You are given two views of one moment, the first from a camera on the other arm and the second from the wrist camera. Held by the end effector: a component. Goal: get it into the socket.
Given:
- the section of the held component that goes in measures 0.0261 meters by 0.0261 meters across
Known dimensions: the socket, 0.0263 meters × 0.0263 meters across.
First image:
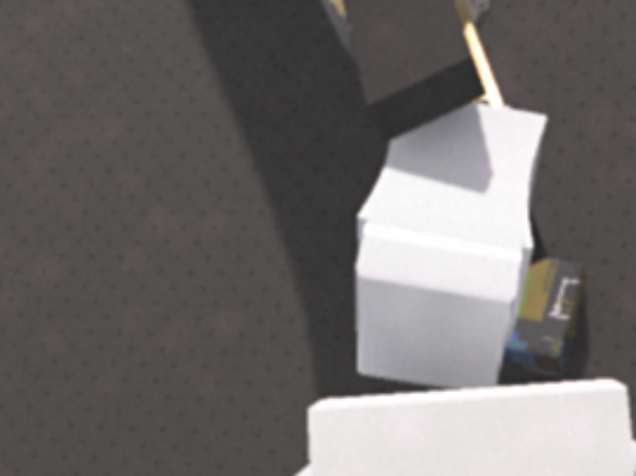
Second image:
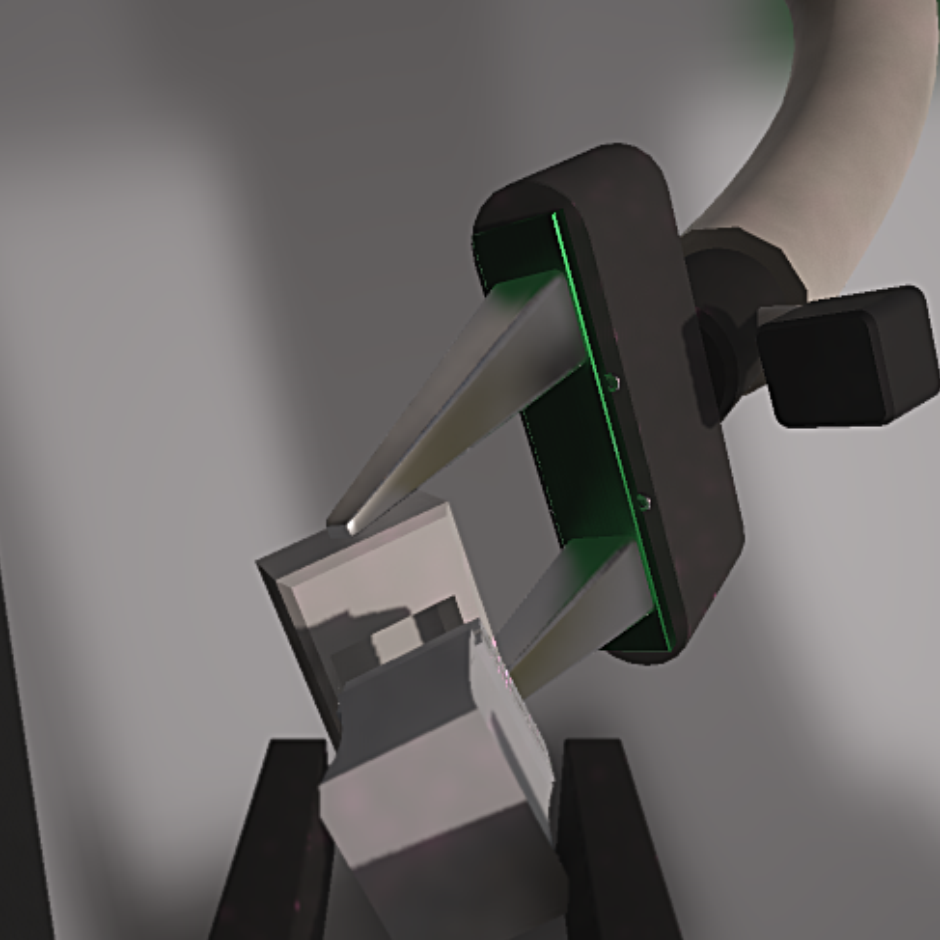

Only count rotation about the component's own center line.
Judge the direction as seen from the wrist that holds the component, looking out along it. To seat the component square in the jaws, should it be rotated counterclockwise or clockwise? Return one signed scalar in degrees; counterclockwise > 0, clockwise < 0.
-27
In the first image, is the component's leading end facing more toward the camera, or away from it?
Toward
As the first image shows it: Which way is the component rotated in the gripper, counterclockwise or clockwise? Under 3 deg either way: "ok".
Clockwise
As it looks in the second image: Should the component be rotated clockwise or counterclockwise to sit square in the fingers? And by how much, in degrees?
Clockwise, 27 deg
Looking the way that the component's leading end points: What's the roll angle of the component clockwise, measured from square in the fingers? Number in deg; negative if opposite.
-27
